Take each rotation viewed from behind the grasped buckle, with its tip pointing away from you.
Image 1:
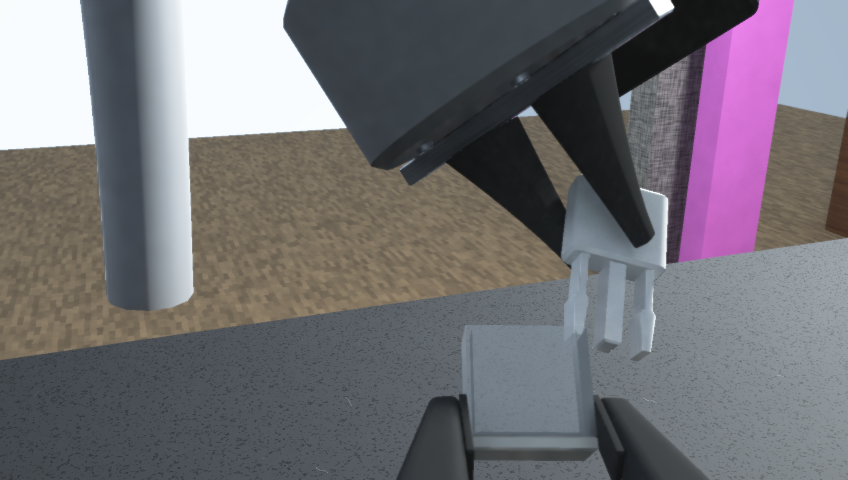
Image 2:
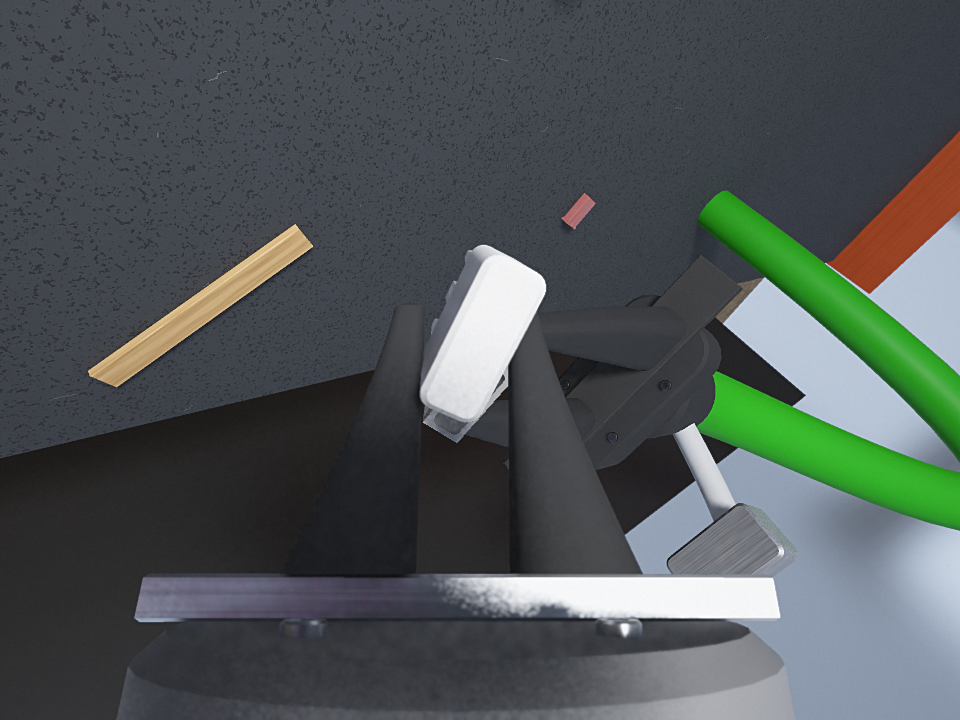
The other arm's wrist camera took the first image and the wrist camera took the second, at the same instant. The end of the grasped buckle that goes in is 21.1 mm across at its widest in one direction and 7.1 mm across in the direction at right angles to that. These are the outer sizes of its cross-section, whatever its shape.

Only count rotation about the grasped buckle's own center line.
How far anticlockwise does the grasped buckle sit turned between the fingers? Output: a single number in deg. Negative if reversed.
-26
